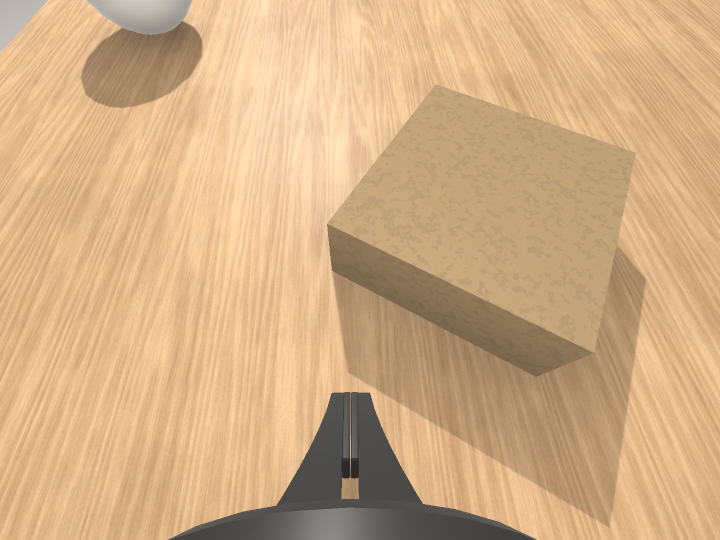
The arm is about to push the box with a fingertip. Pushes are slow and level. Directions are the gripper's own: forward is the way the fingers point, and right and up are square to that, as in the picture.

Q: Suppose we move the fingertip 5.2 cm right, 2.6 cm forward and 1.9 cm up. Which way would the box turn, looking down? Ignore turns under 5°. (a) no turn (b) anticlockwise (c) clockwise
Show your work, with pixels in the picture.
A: The push goes from (350, 400) to (495, 306).
In the picture, it goes mostly right.
The center of mass is at (479, 213). Projected to the push's height, it's at (477, 218).
The push's line passes below the center of mass.
Pushing right, below the center of mass, turns it counterclockwise.
Answer: b

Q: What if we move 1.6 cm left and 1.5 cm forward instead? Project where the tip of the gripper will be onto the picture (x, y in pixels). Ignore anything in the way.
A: (304, 366)

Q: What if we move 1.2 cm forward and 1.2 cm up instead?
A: (351, 345)

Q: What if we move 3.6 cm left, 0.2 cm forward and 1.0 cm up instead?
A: (232, 371)
